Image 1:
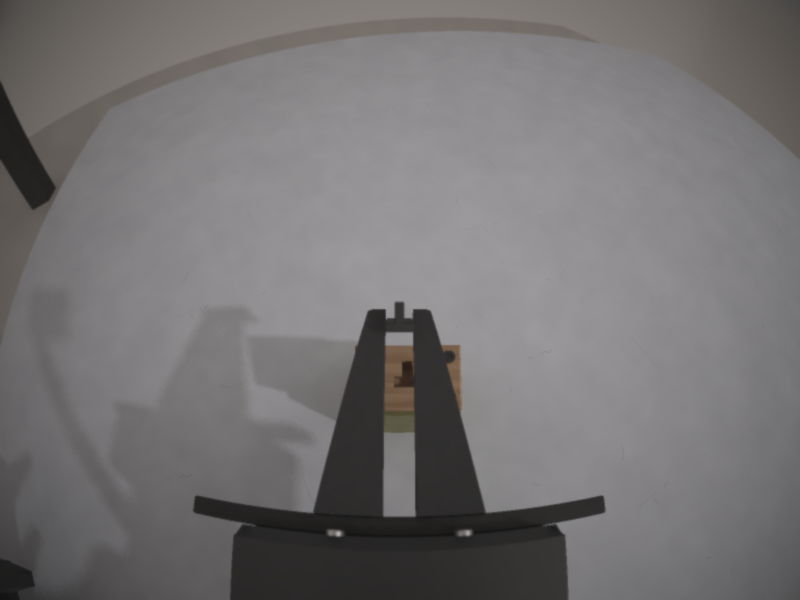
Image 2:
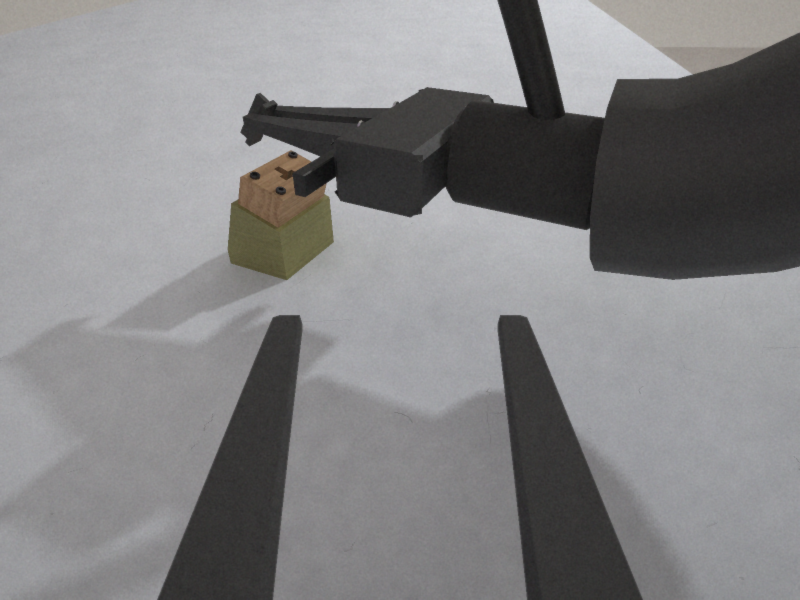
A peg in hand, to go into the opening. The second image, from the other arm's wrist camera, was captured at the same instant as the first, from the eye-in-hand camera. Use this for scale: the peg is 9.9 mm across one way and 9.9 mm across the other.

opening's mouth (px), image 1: [407, 374]
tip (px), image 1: [399, 313]
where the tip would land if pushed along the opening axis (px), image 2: [246, 154]
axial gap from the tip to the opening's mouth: 10.9 mm
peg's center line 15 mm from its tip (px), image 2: [257, 118]
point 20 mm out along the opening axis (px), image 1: [408, 369]
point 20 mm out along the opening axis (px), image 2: [289, 141]
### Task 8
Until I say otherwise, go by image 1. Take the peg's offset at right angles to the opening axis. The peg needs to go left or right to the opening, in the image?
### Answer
Right
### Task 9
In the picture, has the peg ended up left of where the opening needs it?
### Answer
Yes
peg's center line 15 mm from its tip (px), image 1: [399, 315]
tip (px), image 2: [248, 138]
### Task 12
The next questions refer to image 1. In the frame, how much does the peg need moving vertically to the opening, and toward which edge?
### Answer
24.1 mm, toward the bottom edge
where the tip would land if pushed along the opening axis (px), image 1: [399, 319]
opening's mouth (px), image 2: [284, 172]
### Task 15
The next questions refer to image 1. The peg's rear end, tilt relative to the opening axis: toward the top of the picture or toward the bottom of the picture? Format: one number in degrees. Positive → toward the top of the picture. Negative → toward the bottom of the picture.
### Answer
-17
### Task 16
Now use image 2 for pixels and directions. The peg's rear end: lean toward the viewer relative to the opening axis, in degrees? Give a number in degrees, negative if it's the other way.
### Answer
+10
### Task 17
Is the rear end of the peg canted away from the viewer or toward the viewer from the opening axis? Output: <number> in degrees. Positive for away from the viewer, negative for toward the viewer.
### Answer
-10
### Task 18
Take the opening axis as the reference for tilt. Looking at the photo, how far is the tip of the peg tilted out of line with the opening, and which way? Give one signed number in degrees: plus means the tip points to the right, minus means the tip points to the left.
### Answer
-14°
